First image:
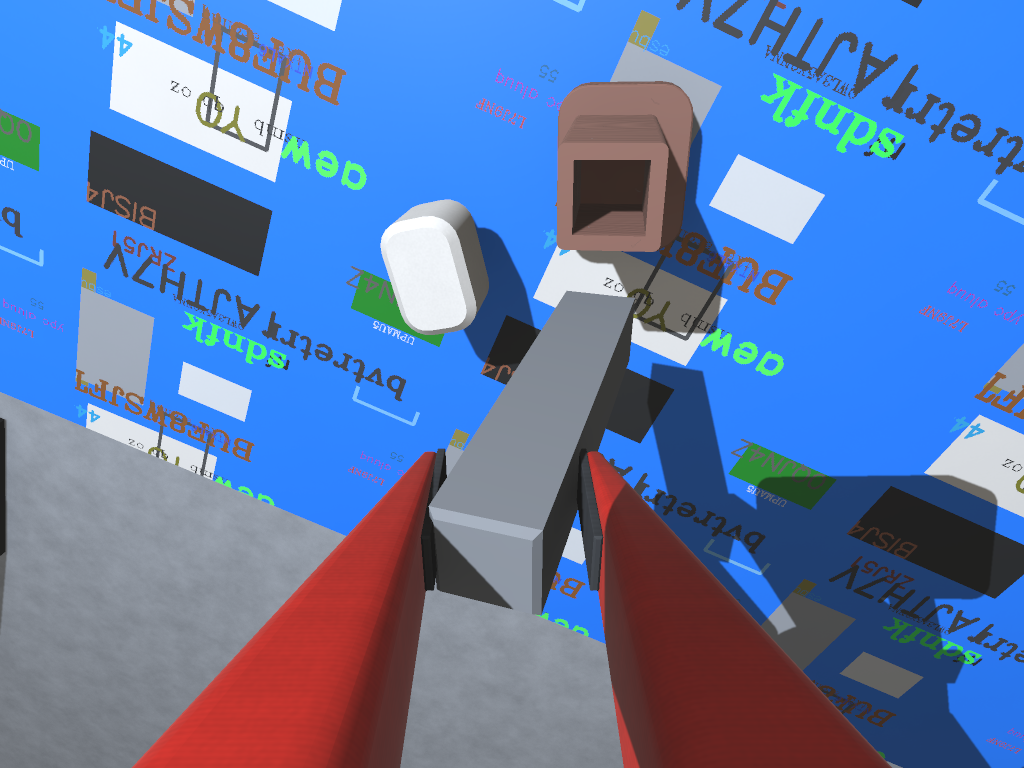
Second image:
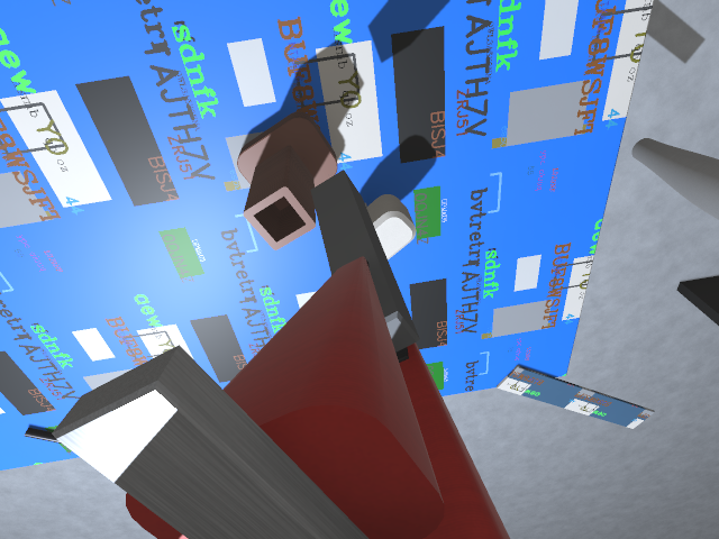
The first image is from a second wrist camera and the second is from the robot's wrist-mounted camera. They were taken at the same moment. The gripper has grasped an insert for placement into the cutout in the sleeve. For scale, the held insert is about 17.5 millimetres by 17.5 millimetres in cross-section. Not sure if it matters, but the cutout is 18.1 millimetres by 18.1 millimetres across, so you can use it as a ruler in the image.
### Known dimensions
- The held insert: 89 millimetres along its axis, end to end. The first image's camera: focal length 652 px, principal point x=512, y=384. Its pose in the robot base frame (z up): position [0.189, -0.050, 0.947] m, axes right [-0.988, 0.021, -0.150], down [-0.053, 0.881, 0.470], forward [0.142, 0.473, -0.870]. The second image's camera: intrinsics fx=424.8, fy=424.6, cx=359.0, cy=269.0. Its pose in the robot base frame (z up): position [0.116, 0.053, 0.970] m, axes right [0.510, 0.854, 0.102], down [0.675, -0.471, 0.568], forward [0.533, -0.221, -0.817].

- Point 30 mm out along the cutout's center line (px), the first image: x=607, y=231
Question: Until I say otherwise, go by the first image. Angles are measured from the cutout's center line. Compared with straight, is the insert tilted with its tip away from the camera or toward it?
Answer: It's tilted with its tip toward the camera.
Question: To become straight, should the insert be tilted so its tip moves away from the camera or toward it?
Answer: It should be tilted so its tip moves away from the camera.
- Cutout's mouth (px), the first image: x=610, y=198
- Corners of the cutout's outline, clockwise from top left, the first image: x=573, y=159, x=651, y=160, x=645, y=236, x=572, y=235
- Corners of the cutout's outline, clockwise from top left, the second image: x=253, y=215, x=284, y=196, x=306, y=224, x=276, y=242
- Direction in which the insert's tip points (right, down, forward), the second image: [-0.21, -0.65, 0.73]
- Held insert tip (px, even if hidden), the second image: x=336, y=192
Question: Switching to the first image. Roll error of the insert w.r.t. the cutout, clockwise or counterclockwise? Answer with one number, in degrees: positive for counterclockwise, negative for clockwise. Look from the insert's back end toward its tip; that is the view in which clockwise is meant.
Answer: -1
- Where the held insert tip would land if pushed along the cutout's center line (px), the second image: x=335, y=188
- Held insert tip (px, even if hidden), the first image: x=599, y=323
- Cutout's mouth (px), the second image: x=280, y=220
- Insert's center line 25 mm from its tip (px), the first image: x=578, y=368
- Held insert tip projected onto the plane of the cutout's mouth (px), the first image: x=599, y=318
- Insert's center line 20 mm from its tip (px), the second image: x=344, y=216
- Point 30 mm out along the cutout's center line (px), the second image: x=276, y=253
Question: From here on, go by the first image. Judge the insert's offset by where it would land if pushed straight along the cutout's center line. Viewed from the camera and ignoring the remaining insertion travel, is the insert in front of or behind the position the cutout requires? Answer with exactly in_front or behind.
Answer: behind
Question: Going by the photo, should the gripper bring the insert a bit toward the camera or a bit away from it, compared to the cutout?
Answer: A bit toward the camera, 31.3 mm.
